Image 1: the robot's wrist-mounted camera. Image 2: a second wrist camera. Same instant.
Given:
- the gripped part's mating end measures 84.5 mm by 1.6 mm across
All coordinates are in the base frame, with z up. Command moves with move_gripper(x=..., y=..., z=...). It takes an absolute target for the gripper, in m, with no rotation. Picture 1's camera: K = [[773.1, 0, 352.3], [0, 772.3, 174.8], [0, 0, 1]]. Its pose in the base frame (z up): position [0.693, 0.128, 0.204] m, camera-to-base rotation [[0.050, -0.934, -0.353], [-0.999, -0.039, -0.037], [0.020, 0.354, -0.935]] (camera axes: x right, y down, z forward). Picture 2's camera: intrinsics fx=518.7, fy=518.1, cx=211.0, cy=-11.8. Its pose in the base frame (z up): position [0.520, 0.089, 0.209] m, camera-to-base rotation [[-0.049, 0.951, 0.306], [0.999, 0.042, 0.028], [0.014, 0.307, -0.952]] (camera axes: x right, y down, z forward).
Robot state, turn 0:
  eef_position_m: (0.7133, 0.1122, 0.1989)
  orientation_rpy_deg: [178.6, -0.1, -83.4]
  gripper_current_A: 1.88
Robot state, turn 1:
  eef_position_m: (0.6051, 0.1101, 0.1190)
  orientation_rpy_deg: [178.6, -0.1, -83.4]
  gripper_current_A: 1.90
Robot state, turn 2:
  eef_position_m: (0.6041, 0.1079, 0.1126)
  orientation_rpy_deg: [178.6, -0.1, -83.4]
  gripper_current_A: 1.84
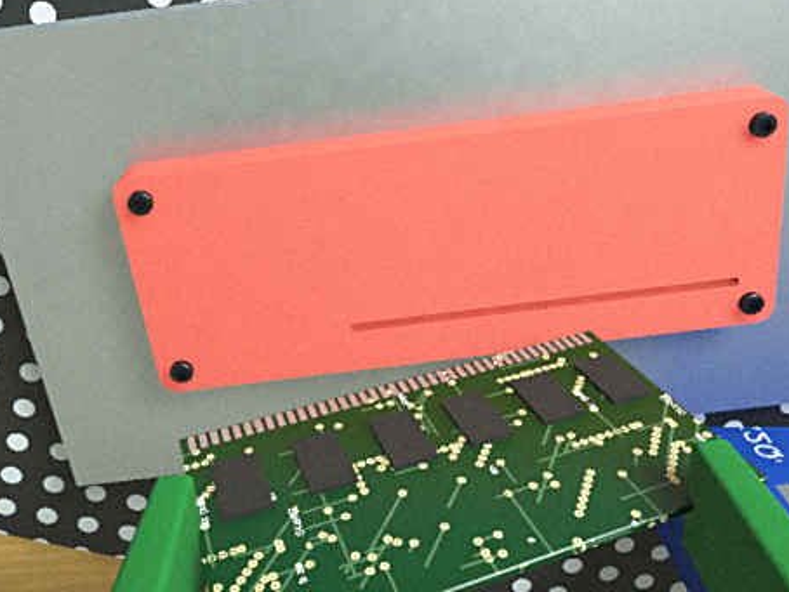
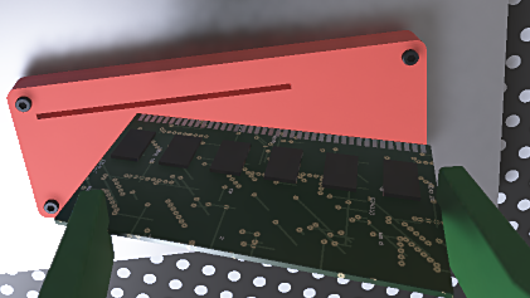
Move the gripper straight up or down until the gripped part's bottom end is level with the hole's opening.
move_gripper(x=0.6041, y=0.1079, z=0.0900)
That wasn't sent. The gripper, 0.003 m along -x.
move_gripper(x=0.6011, y=0.1079, z=0.1126)
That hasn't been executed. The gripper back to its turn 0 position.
move_gripper(x=0.7133, y=0.1122, z=0.1989)
